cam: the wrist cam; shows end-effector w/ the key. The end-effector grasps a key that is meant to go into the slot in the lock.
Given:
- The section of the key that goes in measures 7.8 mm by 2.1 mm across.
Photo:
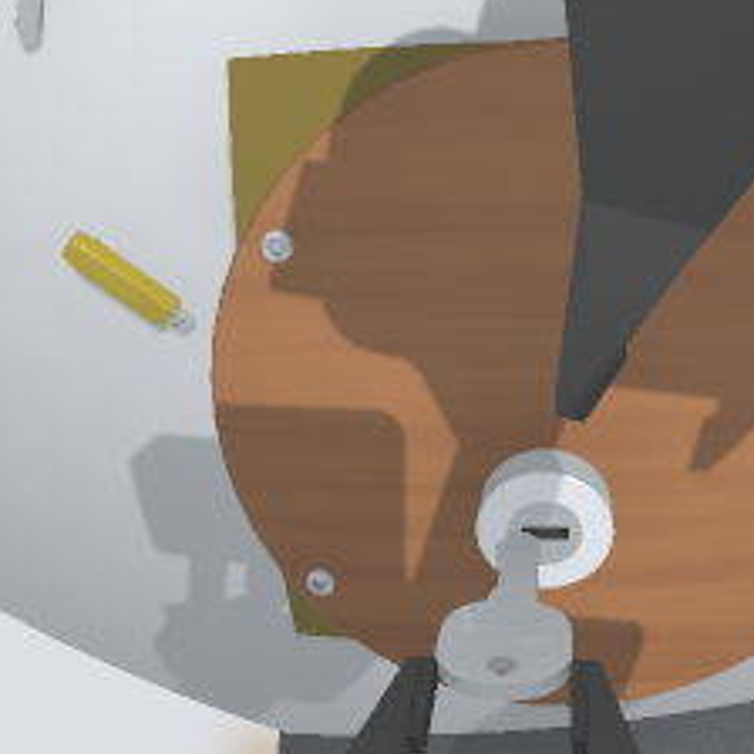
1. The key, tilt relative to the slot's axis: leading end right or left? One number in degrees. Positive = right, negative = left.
1
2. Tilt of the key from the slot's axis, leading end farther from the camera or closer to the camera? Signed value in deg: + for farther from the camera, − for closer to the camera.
0
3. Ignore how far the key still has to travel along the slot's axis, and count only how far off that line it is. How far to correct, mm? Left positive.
-4.6 mm
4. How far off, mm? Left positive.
4.6 mm
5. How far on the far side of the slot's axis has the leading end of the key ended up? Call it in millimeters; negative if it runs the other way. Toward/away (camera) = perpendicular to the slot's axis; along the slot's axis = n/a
-1.7
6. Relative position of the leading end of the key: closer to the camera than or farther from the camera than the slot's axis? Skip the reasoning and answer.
Closer
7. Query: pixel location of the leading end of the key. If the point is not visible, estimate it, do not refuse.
[518, 535]
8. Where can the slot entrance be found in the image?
[544, 533]
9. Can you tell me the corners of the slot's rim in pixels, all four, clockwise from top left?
[521, 527], [568, 527], [568, 540], [521, 540]
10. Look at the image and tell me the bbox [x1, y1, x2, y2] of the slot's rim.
[521, 527, 568, 540]
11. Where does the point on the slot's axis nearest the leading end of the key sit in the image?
[544, 545]
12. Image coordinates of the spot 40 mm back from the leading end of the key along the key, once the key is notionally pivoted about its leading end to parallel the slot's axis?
[503, 689]
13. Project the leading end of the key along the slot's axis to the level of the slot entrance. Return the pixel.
[520, 523]
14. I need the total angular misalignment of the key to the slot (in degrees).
1 degree
